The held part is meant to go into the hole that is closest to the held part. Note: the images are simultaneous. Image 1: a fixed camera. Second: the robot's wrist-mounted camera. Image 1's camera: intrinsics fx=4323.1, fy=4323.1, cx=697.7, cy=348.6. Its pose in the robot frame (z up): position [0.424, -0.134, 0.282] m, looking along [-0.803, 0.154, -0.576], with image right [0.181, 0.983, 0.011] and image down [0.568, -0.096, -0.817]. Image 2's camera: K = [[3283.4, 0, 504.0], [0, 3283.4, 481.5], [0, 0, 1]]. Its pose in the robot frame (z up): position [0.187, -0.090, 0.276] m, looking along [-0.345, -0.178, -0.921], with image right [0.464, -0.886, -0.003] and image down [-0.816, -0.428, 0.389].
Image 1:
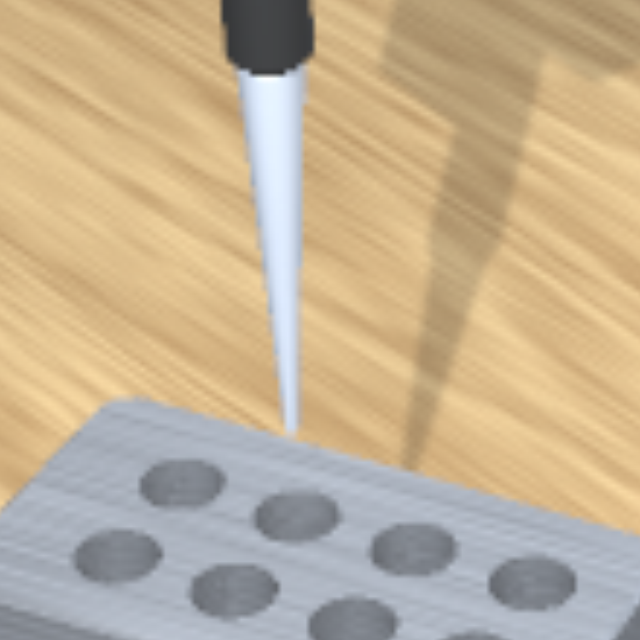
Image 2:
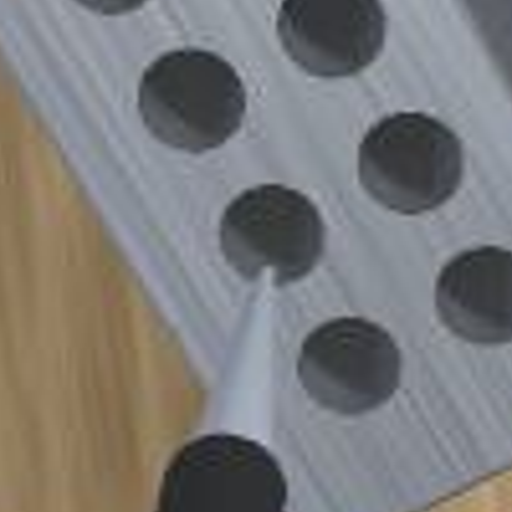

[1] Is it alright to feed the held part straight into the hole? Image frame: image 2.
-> Yes. It's lined up and straight, so guide it straight in.
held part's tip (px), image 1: [291, 430]
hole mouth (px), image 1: [296, 516]
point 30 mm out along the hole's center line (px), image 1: [281, 244]
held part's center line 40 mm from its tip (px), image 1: [269, 50]
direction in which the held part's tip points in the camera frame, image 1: [-0.01, 0.82, 0.58]
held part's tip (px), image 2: [267, 274]
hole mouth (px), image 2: [272, 235]
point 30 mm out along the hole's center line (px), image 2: [241, 378]
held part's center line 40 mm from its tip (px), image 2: [224, 490]
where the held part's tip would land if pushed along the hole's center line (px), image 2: [276, 229]
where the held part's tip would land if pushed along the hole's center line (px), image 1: [296, 520]

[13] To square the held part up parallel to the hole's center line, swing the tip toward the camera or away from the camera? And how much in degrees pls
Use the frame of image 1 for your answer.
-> 0°

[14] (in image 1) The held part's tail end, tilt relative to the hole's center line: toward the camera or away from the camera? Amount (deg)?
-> 0°
